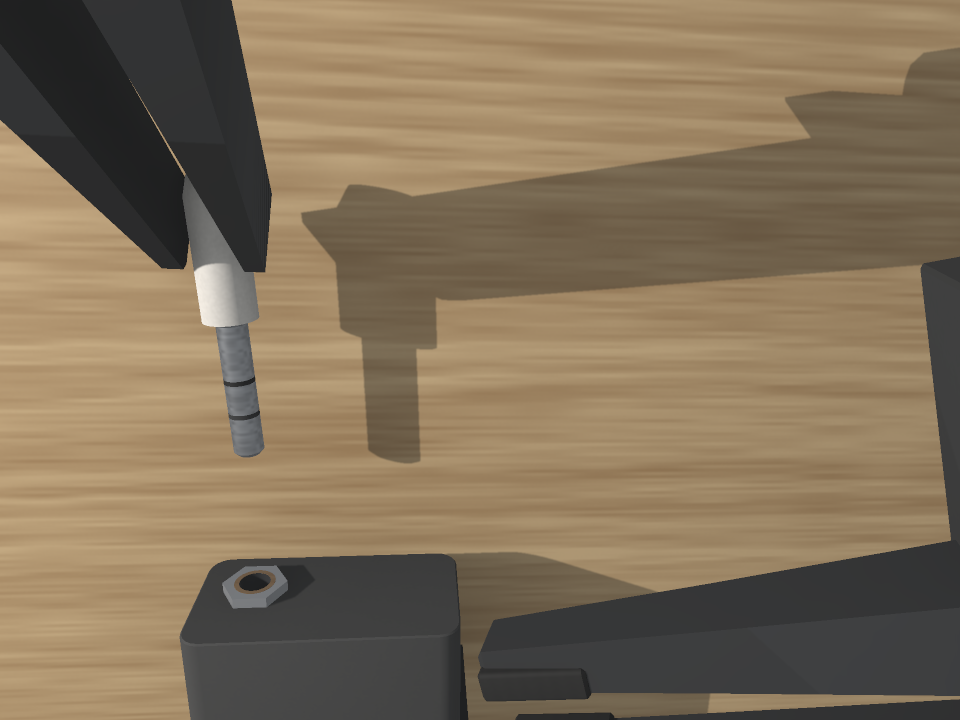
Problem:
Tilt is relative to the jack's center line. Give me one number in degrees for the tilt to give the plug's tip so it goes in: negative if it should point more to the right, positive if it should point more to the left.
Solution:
+2.5°

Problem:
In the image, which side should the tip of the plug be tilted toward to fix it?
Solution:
Left

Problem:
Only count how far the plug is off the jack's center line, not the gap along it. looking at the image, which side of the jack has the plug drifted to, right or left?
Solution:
right

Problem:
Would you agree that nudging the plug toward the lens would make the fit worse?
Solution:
No
